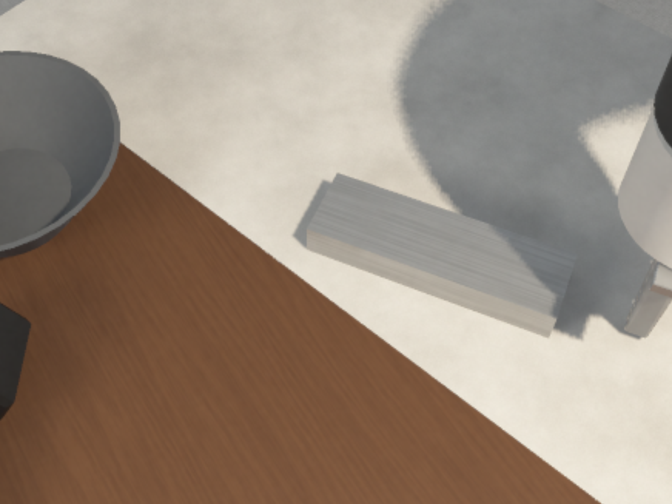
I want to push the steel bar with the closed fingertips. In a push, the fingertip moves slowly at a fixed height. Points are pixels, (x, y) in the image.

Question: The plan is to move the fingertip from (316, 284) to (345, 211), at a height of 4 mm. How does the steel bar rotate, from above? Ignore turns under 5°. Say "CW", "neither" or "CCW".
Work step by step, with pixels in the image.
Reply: In the image, it goes mostly up.
The center of mass is at (438, 251). Projected to the push's height, it's at (437, 257).
The push's line passes left of the center of mass.
Pushing up, left of the center of mass, turns it clockwise.
Answer: CW
